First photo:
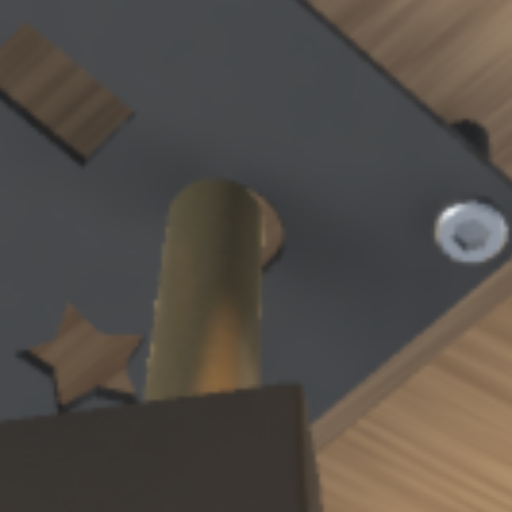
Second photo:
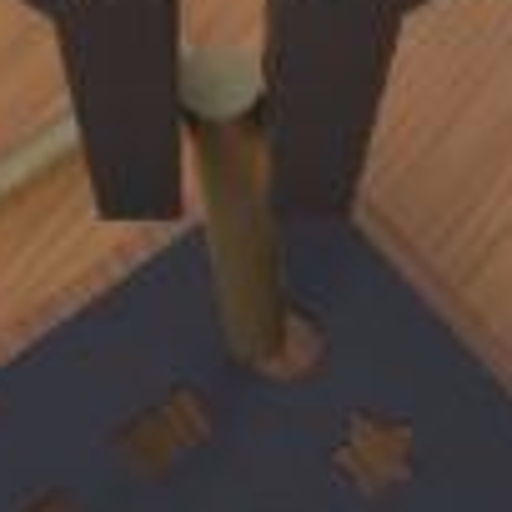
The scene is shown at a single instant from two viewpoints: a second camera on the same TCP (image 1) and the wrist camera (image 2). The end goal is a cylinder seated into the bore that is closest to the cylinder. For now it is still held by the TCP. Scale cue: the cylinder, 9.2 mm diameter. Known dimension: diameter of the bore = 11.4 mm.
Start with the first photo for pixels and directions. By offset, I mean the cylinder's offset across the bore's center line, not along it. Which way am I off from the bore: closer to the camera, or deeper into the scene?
Closer to the camera.

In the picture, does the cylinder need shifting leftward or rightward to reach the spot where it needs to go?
It needs shifting rightward.

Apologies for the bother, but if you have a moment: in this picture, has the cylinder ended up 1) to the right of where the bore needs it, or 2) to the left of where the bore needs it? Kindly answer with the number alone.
2

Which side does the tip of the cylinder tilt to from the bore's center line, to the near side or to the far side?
far side

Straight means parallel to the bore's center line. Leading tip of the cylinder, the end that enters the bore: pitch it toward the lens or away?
Toward the lens

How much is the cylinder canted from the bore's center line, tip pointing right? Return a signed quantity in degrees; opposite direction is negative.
-1.8

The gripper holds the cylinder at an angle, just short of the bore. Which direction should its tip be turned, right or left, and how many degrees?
Right, 1.8 degrees
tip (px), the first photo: (215, 222)
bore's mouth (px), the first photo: (225, 236)
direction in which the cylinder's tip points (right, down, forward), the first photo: [0.09, -0.39, 0.92]
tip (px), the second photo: (257, 334)
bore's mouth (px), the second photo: (281, 342)
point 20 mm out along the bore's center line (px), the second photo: (287, 292)
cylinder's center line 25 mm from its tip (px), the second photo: (246, 259)
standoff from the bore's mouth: 4 mm
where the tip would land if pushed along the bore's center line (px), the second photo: (257, 342)
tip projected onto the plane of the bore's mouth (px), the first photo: (218, 204)

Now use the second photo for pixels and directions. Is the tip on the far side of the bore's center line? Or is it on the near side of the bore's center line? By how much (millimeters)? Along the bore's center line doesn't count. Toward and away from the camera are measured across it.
near side, 1 mm

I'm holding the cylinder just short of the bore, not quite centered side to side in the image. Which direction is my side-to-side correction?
Rightward.

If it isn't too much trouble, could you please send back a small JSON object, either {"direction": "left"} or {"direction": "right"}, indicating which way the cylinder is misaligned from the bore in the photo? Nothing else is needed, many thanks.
{"direction": "left"}
